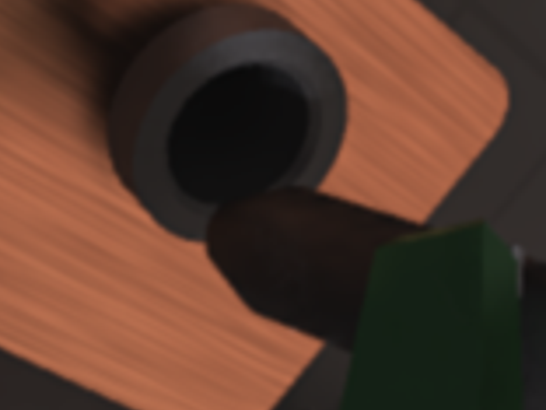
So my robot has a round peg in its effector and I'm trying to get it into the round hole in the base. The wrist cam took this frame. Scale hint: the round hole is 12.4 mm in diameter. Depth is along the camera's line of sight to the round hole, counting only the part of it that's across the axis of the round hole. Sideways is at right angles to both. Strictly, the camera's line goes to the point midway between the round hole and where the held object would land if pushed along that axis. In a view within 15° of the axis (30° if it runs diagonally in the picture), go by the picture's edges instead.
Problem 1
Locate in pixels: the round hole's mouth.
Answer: x=244, y=140
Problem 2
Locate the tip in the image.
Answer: x=235, y=234
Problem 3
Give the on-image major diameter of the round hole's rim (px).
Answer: 160
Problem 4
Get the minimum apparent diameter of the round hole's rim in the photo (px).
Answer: 122
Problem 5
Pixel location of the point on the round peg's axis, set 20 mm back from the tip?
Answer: x=420, y=301
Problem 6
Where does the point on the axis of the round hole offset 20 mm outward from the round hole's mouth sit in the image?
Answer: x=378, y=274
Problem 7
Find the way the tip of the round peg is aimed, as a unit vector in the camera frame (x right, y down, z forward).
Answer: [-0.70, -0.24, 0.67]
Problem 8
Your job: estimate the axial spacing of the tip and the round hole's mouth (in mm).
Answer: 7.1
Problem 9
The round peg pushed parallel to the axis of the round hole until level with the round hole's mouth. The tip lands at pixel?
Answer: x=192, y=188
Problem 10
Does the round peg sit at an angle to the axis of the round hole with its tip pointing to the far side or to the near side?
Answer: far side
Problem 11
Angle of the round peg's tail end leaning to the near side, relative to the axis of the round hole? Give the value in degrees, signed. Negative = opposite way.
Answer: 5
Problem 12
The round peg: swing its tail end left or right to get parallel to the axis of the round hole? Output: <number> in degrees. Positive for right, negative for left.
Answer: -18
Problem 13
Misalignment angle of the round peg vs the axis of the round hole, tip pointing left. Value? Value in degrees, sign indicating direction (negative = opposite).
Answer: 18
